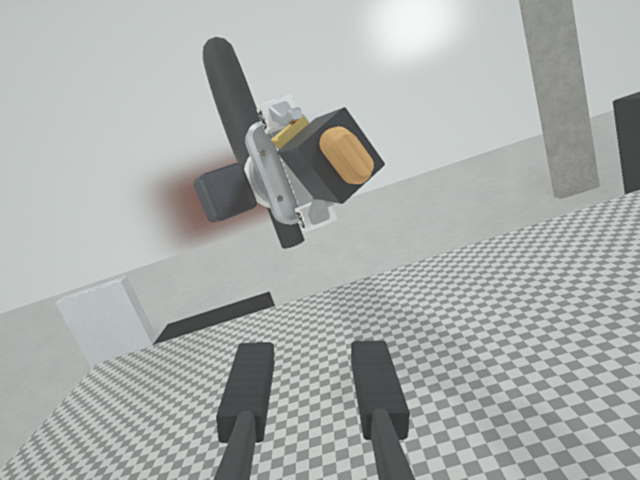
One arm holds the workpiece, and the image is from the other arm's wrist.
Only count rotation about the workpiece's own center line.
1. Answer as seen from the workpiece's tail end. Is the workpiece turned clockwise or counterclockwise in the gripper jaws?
clockwise
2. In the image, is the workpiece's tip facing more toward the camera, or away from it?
toward
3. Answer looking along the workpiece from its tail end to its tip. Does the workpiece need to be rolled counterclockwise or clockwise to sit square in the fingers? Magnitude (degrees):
counterclockwise, 20 degrees
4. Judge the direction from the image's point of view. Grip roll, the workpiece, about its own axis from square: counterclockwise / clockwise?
counterclockwise
